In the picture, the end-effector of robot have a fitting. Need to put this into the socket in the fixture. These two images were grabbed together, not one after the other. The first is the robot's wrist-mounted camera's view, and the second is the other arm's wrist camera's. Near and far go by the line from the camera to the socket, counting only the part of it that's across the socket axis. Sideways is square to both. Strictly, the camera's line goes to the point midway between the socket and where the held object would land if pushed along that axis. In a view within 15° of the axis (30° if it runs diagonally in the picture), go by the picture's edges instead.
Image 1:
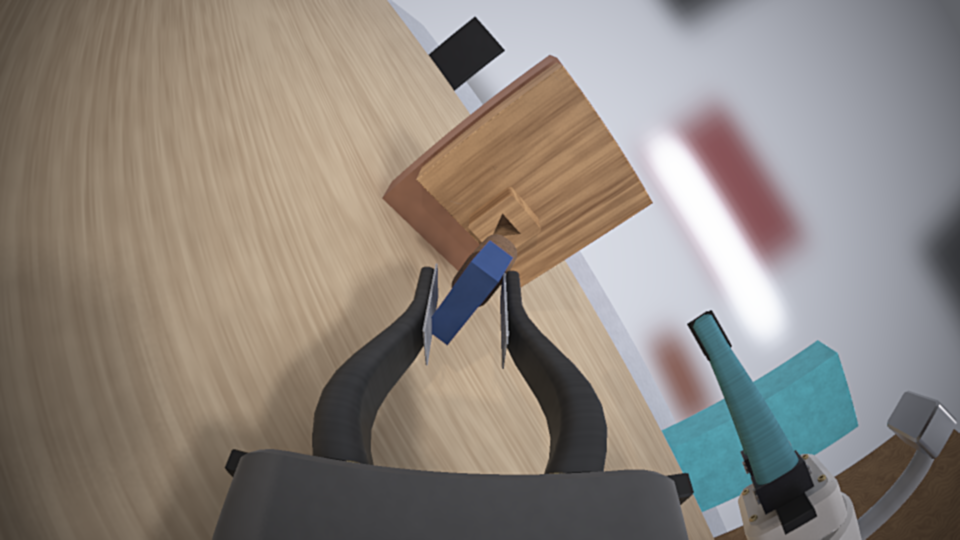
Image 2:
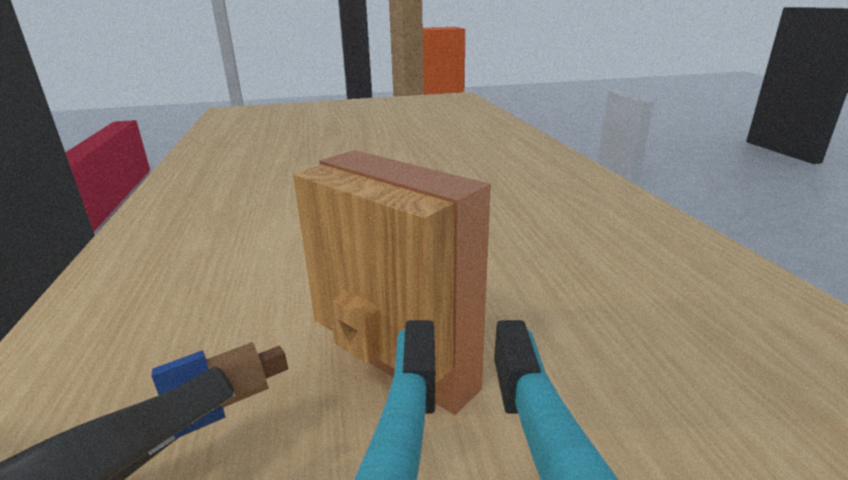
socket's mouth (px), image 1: x=504, y=228
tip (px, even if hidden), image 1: x=498, y=251
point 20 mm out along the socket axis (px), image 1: x=506, y=250
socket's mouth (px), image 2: x=348, y=331
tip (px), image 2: x=284, y=355
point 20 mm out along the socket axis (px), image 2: x=315, y=352
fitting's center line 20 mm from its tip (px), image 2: x=239, y=373
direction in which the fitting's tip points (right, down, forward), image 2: [0.86, -0.29, 0.41]
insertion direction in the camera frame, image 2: [0.65, -0.35, 0.67]
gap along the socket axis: 31 mm
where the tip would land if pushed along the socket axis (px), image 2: x=337, y=323
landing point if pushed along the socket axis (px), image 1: x=497, y=216
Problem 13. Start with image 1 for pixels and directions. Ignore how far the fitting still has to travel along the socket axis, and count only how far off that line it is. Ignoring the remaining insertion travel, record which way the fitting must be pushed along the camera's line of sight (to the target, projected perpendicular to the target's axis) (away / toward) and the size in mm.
Away, 7 mm
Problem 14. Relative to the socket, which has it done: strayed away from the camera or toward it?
toward
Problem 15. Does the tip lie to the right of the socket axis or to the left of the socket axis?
left
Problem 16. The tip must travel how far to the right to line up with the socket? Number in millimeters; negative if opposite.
3
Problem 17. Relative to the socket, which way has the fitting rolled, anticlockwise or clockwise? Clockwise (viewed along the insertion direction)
anticlockwise
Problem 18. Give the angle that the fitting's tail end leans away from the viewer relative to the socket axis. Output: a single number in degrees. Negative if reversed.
-14
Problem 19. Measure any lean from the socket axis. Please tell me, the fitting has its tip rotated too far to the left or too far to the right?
Too far to the right.
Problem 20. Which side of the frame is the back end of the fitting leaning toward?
Left
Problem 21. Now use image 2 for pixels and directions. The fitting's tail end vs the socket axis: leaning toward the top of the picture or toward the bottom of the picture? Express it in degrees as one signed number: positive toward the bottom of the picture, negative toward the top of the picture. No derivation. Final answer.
-10
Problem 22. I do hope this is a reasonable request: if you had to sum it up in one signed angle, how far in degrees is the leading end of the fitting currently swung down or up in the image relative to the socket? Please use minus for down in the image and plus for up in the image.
-10°
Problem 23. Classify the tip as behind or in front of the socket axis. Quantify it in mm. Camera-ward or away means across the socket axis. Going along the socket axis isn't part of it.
behind, 5 mm
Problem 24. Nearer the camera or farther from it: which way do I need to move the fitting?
Nearer the camera.
